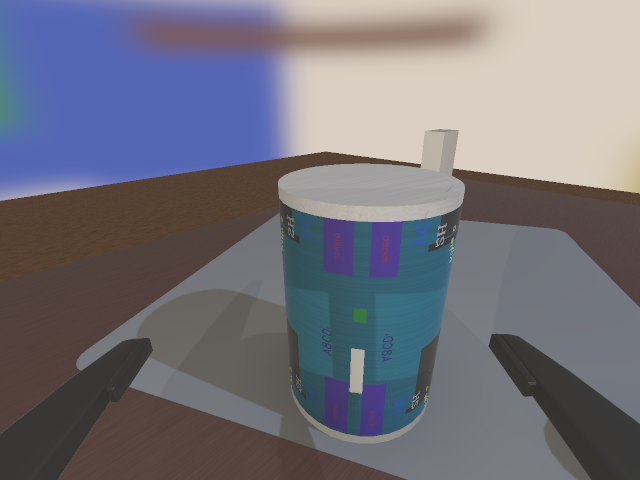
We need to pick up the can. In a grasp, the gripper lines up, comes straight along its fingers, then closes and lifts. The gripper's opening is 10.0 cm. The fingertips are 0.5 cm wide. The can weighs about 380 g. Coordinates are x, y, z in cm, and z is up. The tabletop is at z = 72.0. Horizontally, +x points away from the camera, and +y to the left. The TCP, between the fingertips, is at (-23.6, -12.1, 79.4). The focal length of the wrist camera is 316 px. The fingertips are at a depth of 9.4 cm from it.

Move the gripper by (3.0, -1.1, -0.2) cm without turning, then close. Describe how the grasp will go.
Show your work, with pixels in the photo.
Open fingertips: (218, 294) and (478, 291)
Their height above the table: 7.2 cm
Way in: clear.
The fingers overlap it by 1.1 cm from their tips.
They only catch its edge, so the first finger pushes it aside.
Answer: A finger catches its edge, and pushes it aside.
